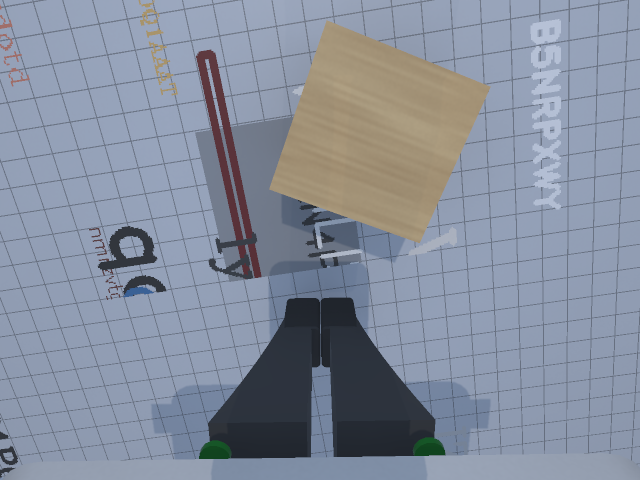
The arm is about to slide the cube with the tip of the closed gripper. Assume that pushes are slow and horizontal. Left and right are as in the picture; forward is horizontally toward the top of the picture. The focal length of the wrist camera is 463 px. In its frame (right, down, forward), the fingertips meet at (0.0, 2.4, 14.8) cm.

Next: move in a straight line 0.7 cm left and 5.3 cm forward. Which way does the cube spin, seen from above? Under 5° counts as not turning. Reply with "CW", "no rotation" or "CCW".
CW
